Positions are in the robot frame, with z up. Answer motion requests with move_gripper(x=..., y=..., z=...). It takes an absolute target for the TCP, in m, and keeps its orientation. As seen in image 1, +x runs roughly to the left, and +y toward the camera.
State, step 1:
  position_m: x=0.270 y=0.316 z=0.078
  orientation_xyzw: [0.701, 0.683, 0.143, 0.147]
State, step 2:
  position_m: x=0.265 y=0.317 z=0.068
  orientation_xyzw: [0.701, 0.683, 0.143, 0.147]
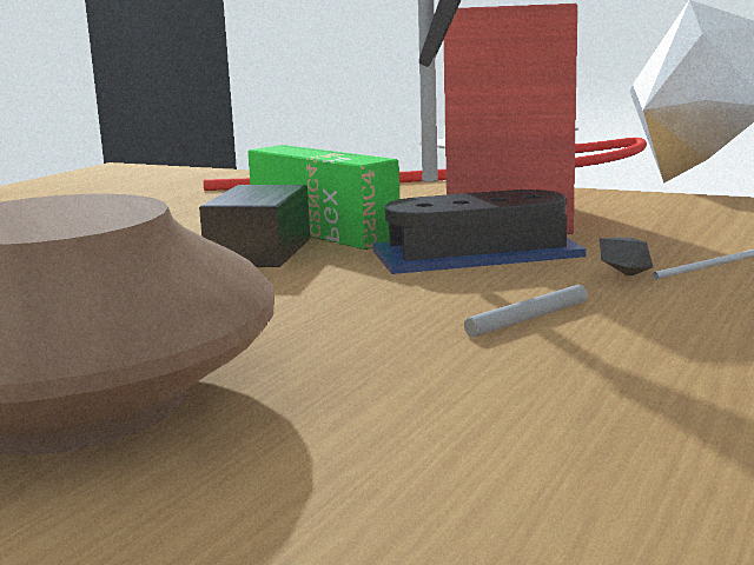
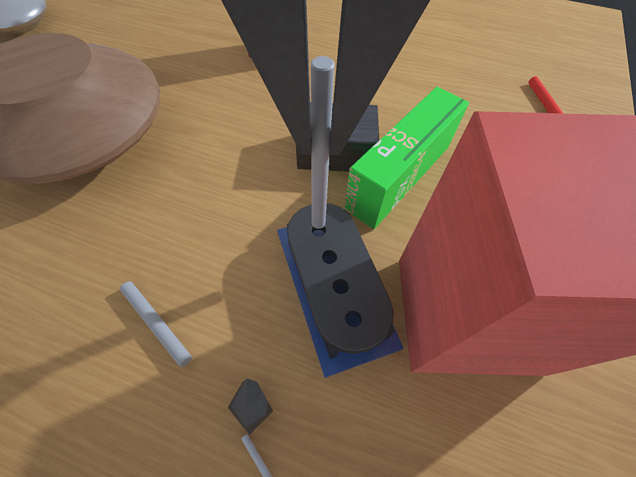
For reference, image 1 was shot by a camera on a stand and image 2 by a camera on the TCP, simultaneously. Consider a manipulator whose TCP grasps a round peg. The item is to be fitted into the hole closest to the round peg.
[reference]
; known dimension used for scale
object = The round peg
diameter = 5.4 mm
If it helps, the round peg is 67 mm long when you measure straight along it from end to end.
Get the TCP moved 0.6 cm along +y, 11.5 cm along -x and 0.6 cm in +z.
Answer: move_gripper(x=0.150, y=0.323, z=0.074)
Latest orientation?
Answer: [0.701, 0.683, 0.143, 0.147]
